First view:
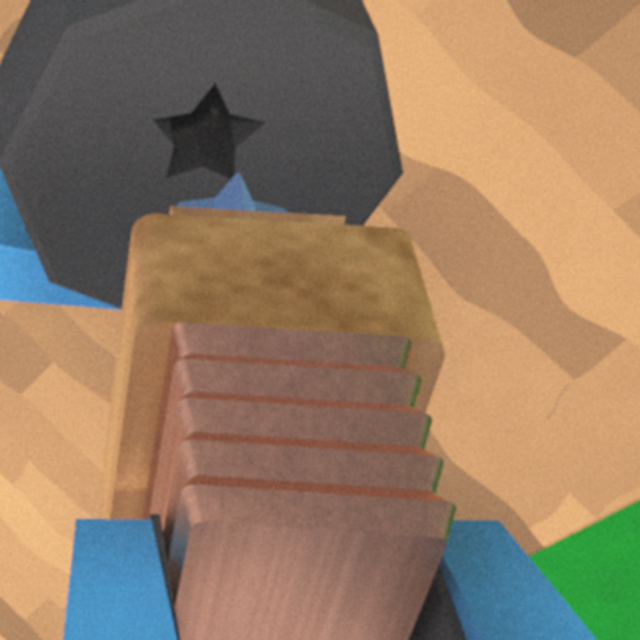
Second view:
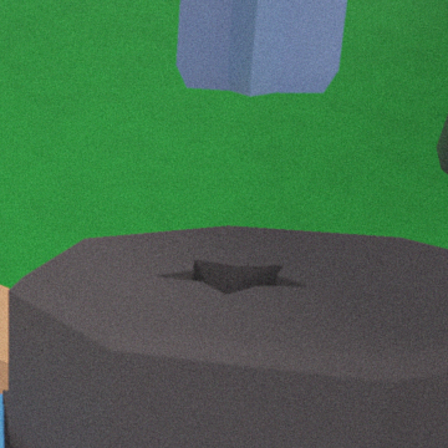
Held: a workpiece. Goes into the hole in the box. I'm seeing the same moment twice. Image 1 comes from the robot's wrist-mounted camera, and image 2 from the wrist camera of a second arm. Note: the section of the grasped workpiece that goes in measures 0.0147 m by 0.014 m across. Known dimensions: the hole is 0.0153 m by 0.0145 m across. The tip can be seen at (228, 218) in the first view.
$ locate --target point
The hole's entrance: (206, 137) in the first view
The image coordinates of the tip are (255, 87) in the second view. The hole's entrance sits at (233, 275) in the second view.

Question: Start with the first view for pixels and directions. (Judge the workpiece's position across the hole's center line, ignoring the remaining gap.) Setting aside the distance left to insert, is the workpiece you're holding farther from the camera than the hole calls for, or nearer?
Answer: Farther
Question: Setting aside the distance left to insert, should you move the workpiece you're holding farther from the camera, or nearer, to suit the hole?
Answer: Nearer
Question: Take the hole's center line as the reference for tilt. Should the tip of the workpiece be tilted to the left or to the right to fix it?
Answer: The tip should be tilted to the left.
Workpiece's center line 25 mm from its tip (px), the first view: (243, 343)
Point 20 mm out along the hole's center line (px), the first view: (225, 219)
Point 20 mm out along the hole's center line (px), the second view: (248, 68)
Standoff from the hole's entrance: 18.2 mm
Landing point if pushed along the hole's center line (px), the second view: (241, 273)
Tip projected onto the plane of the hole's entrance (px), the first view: (211, 144)
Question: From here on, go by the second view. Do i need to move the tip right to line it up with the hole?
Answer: No
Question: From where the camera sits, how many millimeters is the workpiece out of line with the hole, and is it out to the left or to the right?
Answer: 0.8 mm, to the right
